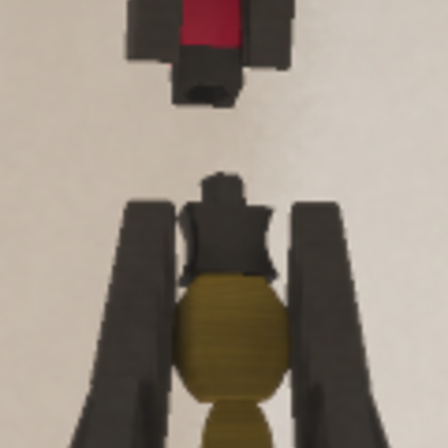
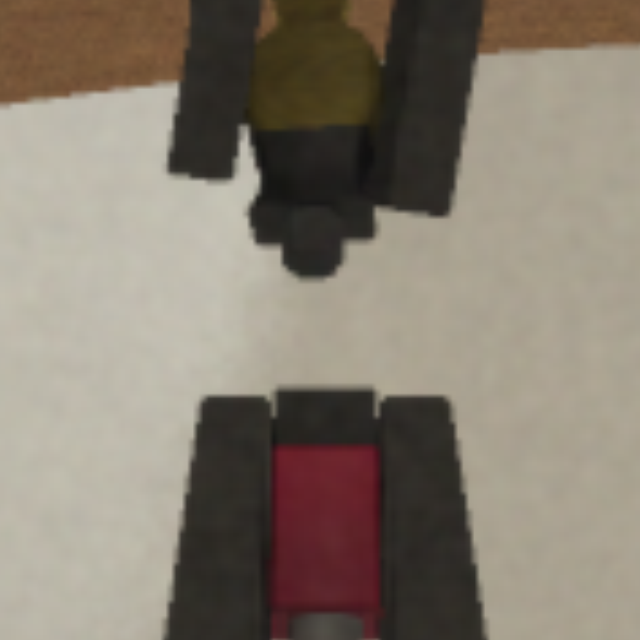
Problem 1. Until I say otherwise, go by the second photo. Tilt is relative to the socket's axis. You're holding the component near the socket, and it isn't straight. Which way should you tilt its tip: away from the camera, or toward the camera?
toward
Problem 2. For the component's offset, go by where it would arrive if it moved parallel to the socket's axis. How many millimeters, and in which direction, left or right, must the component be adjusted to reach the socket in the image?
1.4 mm, right
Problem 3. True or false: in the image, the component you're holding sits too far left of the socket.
True
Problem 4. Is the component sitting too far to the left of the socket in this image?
Yes
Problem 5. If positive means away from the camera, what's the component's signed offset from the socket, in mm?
-4.0 mm
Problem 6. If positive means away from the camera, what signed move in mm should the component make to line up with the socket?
+4.0 mm
